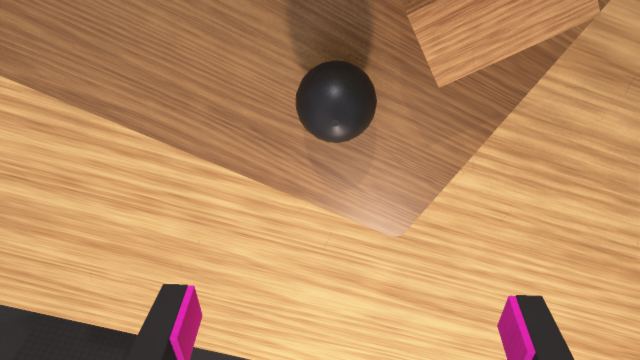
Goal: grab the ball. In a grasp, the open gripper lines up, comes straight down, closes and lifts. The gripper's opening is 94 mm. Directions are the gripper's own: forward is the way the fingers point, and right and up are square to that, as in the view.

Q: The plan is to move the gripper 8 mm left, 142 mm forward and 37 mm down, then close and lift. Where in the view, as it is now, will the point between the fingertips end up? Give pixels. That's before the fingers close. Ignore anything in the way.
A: (333, 149)

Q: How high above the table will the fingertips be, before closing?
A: 31 mm

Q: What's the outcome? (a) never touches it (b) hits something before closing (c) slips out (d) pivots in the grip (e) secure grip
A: c

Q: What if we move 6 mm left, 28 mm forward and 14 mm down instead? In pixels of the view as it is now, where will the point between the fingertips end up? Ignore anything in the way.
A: (330, 265)

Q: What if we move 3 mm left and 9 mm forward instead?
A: (338, 282)
